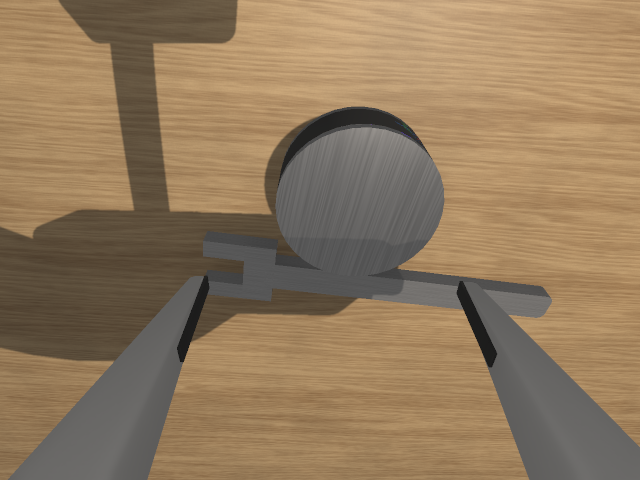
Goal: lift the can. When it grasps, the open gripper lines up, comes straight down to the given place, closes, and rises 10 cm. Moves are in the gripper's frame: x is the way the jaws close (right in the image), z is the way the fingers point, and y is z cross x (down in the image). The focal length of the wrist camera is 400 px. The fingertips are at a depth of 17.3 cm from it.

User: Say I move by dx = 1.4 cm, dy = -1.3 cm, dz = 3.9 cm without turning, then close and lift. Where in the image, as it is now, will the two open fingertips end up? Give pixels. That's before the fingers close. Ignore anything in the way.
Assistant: (251, 211) and (467, 216)

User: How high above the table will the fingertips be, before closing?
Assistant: 3.9 cm

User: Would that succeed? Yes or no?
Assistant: No

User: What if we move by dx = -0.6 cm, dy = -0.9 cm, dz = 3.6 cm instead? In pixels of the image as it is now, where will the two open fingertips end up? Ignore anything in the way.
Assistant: (210, 219) and (428, 224)

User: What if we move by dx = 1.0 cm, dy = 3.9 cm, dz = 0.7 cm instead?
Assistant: (242, 333) and (456, 337)

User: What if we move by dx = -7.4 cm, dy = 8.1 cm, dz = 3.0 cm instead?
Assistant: (112, 352) and (292, 355)

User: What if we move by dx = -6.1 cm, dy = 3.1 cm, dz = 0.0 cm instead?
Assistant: (85, 329) and (315, 333)
